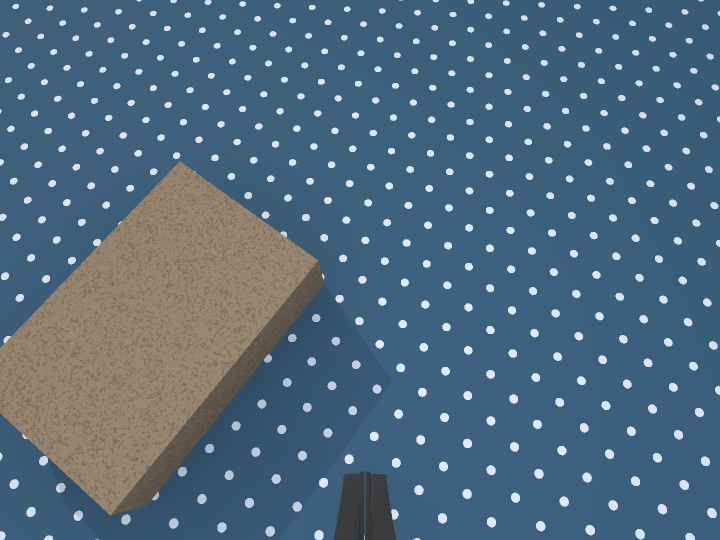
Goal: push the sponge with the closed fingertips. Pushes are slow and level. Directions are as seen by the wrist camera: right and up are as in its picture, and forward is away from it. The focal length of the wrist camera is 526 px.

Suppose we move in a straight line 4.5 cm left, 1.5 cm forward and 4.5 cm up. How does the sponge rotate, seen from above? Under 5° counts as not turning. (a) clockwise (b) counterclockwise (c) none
b

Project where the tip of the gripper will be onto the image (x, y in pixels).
[222, 325]

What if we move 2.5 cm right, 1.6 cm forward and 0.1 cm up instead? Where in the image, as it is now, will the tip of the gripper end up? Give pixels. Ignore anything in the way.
[441, 462]

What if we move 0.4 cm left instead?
[351, 484]

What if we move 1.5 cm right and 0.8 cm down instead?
[416, 512]
